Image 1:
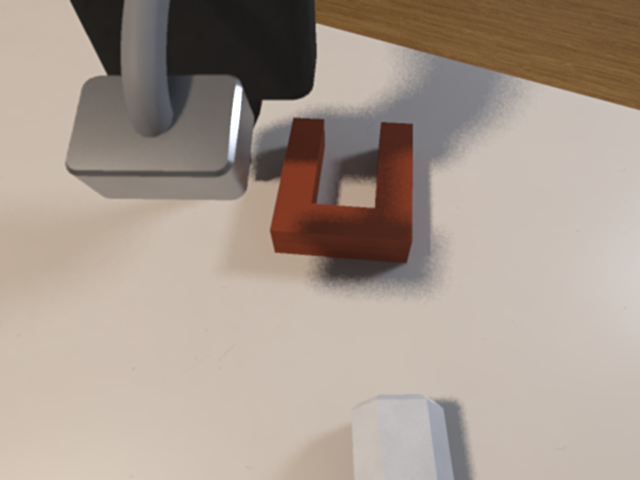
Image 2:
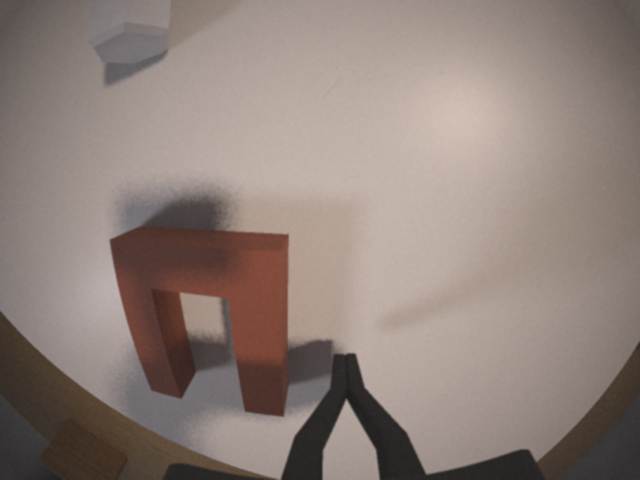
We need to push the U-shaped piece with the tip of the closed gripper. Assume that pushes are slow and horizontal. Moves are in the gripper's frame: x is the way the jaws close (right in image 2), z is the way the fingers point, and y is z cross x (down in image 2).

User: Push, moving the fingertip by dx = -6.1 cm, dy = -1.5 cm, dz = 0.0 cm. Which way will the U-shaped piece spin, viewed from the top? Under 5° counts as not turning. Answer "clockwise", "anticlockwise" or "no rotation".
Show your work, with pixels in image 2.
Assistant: The push goes from [344, 361] to [221, 332].
In image 2, it goes mostly left.
The center of mass is at [203, 317]. Projected to the push's height, it's at [199, 322].
The push's line passes through the center of mass.
Pushing left, through the center of mass, slides it with almost no turn.
Answer: no rotation
